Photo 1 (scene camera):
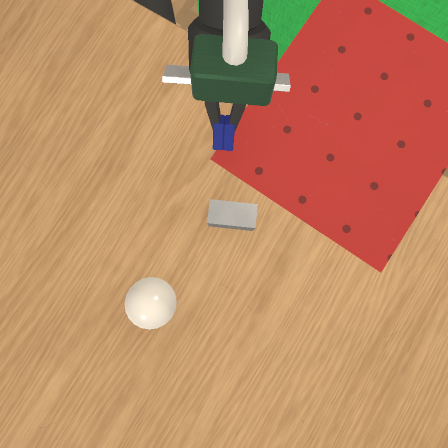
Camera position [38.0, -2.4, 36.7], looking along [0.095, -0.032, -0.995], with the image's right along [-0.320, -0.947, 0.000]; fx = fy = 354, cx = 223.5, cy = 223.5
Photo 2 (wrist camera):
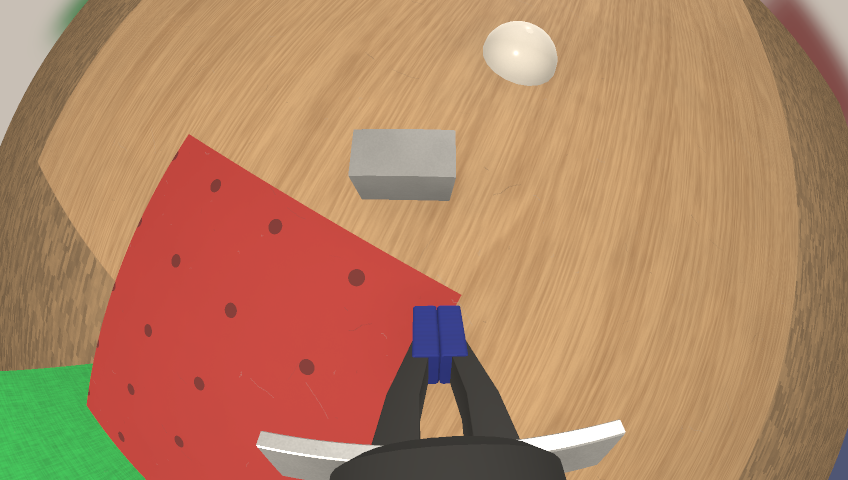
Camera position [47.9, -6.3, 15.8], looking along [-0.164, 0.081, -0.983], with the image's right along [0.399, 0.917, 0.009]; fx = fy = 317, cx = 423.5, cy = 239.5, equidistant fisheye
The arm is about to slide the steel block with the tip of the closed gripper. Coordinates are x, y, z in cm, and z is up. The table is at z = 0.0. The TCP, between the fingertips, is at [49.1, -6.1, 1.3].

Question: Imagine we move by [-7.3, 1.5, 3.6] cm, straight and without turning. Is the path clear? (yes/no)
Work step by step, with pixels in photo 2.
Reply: Path of the gripper's tip: [436, 320] to [400, 133]
Height above the table: 1.3 cm to 4.9 cm
Nothing is in the way.
Answer: yes

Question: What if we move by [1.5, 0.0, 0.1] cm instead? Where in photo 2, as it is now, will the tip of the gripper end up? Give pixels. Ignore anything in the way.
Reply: [450, 350]

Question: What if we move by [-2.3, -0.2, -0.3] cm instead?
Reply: [412, 277]

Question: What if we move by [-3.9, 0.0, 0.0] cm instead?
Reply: [402, 242]

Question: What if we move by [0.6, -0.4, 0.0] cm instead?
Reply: [434, 336]

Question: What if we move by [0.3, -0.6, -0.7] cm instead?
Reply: [426, 329]

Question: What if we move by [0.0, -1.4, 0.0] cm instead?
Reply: [408, 332]

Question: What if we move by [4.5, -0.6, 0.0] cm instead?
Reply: [462, 409]
